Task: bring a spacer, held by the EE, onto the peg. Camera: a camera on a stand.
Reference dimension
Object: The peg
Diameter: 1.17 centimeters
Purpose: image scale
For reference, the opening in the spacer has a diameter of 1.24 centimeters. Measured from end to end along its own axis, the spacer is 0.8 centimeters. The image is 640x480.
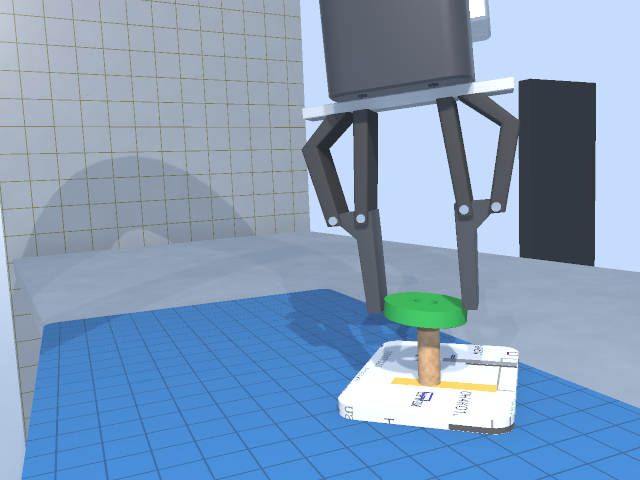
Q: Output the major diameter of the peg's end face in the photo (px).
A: 22 px
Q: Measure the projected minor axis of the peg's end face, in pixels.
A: 6 px
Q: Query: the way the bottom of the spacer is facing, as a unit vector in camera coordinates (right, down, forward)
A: [-0.04, 0.99, 0.14]
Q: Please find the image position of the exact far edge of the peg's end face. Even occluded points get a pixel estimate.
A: (428, 325)
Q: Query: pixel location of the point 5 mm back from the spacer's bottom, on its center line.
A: (425, 307)
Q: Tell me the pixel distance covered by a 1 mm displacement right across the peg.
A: 1.9
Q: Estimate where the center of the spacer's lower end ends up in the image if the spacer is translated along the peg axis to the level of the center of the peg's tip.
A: (425, 327)
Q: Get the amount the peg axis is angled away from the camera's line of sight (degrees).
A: 75 degrees
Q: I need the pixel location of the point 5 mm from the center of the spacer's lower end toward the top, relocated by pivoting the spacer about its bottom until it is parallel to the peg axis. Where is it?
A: (424, 307)
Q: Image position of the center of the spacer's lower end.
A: (424, 317)
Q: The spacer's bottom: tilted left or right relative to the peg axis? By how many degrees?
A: left, 5 degrees
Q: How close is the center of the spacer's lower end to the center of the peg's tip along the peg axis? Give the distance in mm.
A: 5.8 mm
